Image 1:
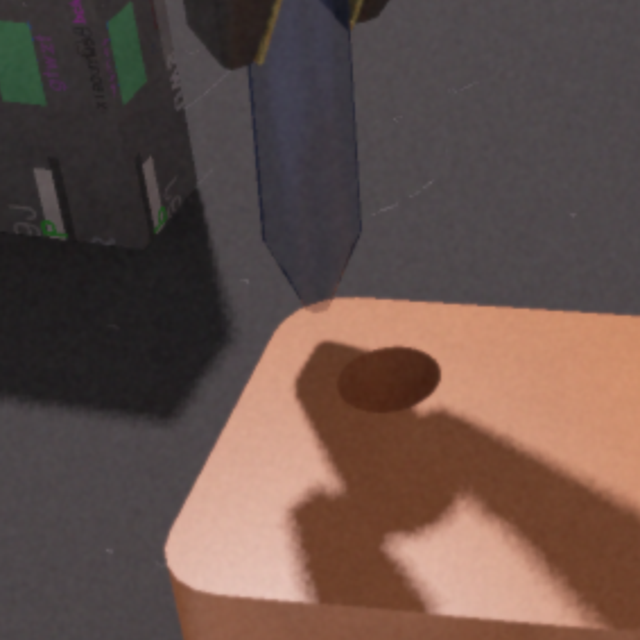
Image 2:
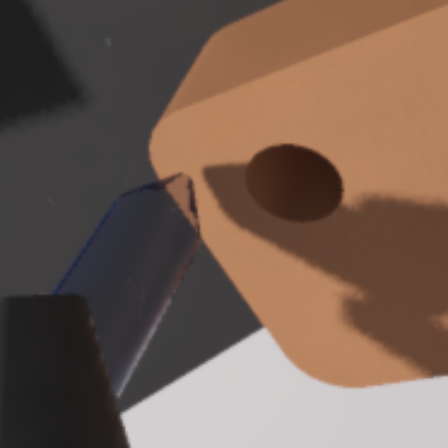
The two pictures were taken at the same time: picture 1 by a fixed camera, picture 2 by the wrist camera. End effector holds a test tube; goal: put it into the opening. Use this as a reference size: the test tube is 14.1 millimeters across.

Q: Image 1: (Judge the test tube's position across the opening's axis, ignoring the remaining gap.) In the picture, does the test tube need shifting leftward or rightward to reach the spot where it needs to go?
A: It needs shifting rightward.

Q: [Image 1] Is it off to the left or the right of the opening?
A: left

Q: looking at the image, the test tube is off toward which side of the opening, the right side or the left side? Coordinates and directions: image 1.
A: the left side

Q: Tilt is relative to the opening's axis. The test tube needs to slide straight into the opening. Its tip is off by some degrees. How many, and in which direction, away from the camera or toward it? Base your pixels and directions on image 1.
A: 3 degrees, toward the camera.

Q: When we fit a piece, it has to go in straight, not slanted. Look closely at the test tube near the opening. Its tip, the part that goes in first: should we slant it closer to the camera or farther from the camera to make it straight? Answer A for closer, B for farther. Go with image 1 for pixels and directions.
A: B

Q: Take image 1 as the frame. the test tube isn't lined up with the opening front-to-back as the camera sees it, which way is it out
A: back, away from the camera

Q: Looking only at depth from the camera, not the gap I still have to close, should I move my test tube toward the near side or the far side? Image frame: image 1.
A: Toward the near side.

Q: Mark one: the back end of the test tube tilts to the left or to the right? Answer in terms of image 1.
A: right

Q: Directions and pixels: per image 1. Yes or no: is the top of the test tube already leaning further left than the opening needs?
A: no
